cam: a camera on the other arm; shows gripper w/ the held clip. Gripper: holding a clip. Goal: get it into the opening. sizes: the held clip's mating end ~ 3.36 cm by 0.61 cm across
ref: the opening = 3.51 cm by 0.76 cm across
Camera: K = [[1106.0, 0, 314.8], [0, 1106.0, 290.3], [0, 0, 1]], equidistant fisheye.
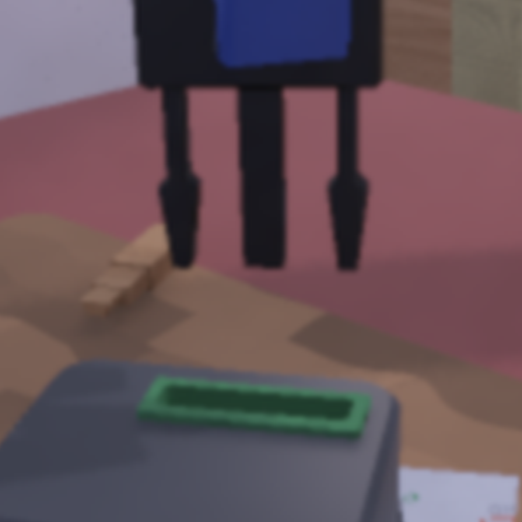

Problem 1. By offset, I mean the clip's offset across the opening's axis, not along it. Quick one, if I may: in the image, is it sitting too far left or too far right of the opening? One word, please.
right

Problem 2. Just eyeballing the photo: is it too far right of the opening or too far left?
It's too far right.

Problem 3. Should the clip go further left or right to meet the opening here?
left

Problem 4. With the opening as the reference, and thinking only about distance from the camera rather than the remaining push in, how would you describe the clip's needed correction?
Further from the camera

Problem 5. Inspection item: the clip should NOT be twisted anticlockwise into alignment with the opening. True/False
True

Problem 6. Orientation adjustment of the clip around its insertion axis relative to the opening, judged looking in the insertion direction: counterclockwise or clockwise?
clockwise
